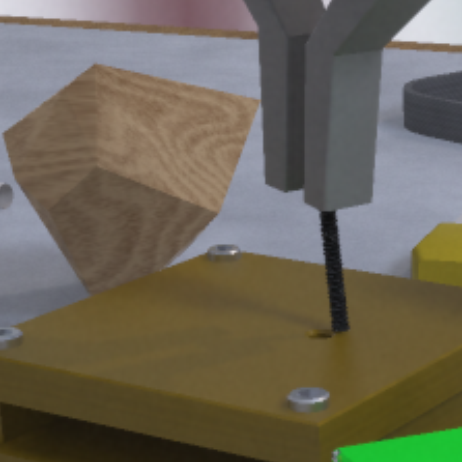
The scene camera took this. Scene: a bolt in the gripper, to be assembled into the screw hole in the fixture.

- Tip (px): (340, 330)
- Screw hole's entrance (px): (320, 334)
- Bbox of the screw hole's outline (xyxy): [307, 330, 332, 337]
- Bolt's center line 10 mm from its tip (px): (334, 269)
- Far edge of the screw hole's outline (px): (319, 330)
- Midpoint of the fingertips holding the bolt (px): (318, 192)
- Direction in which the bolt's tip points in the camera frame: [0.08, 0.95, 0.29]

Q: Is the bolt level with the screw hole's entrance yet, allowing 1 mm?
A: Yes
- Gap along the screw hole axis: 0.3 mm
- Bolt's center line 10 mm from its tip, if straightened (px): (338, 270)
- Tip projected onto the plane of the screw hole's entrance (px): (341, 332)

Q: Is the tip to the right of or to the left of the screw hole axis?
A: Right

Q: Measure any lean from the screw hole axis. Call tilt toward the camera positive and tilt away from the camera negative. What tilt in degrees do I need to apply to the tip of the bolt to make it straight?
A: -6°

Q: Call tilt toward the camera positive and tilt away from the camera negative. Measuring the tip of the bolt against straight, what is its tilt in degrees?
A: +6°

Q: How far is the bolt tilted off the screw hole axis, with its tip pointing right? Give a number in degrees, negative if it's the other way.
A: +4

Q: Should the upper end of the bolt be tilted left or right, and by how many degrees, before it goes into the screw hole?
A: Right, 4 degrees

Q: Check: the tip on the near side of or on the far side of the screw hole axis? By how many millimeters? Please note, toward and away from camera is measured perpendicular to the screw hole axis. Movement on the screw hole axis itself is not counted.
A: 0.5 mm to the far side
